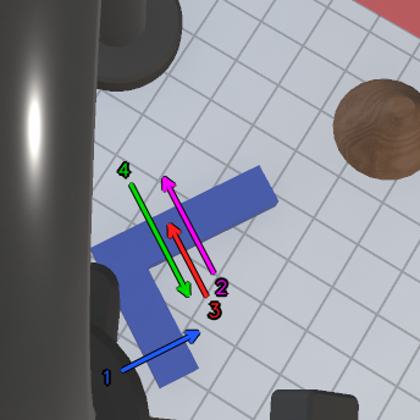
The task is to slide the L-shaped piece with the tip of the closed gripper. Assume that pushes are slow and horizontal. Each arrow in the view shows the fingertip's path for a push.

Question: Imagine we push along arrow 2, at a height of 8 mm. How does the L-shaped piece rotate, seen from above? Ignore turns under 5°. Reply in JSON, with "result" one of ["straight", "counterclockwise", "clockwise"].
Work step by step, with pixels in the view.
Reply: The push goes from [213, 272] to [164, 178].
In the view, it goes mostly up.
The center of mass is at [173, 263].
The push's line passes right of the center of mass.
Pushing up, right of the center of mass, turns it counterclockwise.
Answer: {"result": "counterclockwise"}
